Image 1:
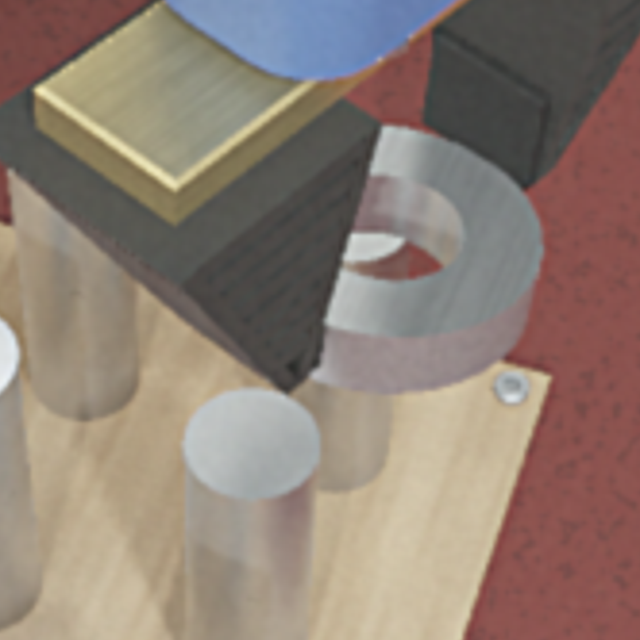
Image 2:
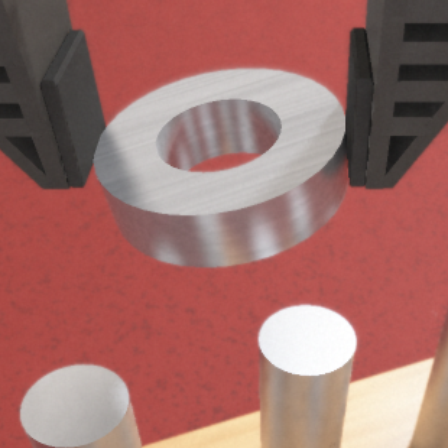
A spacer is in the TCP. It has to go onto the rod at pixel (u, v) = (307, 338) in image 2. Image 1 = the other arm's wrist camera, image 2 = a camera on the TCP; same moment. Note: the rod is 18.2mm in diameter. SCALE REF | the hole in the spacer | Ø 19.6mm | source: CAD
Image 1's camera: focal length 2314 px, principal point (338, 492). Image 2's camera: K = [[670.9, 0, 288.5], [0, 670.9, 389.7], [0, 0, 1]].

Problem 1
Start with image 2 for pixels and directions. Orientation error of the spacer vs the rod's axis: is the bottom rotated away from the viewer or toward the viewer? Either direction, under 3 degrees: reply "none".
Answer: none
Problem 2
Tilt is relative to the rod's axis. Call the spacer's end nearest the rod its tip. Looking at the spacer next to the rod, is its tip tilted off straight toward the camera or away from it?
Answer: Its tip is tilted off away from the camera.
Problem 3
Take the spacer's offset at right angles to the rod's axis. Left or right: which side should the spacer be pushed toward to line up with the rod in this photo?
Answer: right
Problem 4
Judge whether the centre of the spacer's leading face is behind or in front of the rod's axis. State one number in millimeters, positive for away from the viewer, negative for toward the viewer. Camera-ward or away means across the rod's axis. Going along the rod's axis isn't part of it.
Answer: 8.1
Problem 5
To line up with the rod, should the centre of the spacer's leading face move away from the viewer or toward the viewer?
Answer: toward
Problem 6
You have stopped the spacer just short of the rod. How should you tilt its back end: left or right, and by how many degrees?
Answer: Right, 8.2°
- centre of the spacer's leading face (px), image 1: (375, 285)
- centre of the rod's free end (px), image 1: (252, 443)
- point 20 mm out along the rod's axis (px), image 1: (254, 351)
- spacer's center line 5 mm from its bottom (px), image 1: (380, 255)
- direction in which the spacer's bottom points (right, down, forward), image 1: [-0.11, 0.67, 0.74]
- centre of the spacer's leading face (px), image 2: (230, 187)
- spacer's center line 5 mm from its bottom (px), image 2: (224, 161)
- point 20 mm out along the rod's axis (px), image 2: (312, 254)
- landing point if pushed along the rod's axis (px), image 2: (236, 308)
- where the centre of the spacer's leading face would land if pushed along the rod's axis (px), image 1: (363, 413)
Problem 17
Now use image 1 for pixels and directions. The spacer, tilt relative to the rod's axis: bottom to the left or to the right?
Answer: left
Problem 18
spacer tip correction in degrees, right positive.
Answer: 3.2
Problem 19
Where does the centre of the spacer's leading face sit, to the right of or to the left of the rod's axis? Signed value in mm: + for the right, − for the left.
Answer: 14.6
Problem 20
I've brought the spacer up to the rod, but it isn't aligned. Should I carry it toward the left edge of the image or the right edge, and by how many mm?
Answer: The left edge, 14.6 mm
